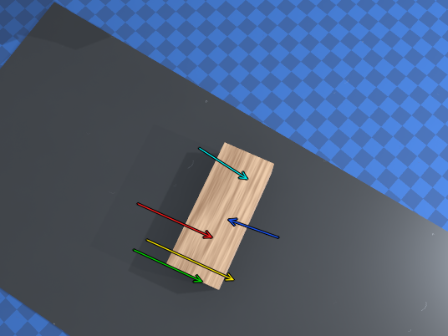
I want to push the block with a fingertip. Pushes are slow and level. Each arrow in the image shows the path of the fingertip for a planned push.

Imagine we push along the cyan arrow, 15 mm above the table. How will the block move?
It slides, and turns clockwise by about 30° (seen from above).
